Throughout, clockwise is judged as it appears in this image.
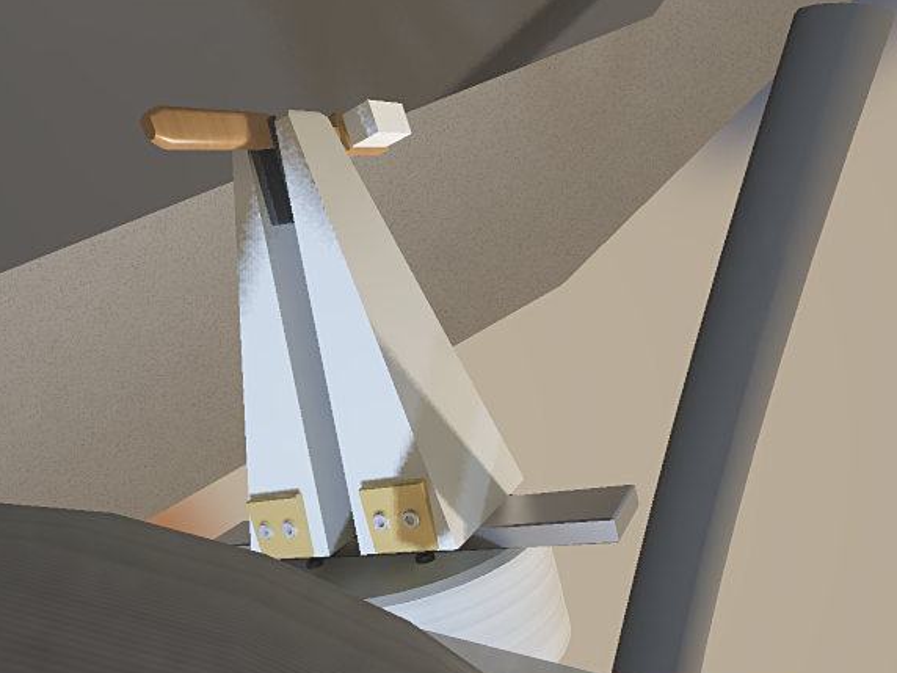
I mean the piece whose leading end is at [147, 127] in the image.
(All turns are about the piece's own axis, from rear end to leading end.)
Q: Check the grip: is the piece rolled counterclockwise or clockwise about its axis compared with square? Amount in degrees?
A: 5° counterclockwise
